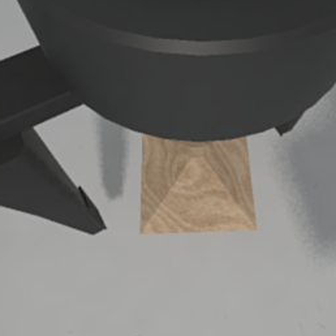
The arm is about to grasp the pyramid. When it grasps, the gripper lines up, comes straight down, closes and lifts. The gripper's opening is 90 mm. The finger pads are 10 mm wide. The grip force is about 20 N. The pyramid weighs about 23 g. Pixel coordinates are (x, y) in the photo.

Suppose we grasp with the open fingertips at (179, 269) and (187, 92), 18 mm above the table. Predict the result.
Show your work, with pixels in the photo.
Way in: clear.
The fingers overlap it by 14 mm from their tips.
They meet a corner or a slope.
That's too steep for friction to hold.
Answer: It slips out of the fingers as they lift.
